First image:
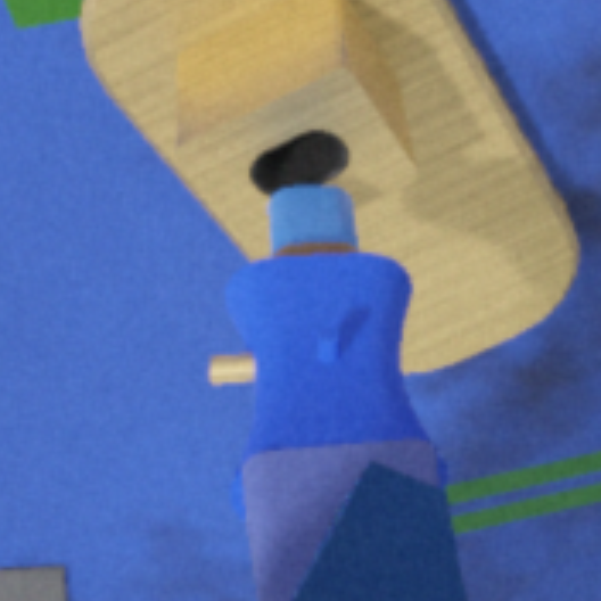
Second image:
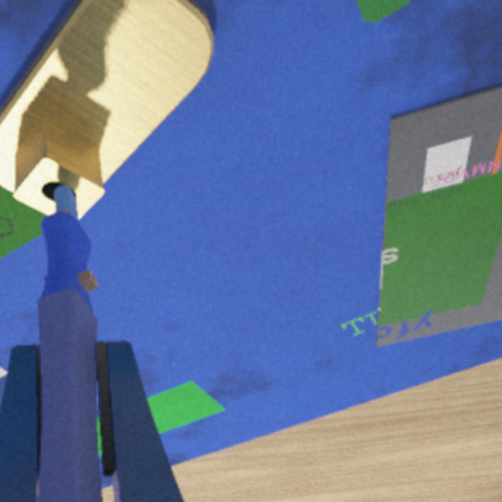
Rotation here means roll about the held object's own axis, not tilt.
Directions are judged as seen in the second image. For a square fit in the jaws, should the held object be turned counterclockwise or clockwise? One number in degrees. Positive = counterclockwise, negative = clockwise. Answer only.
-24

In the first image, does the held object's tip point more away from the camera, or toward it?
away
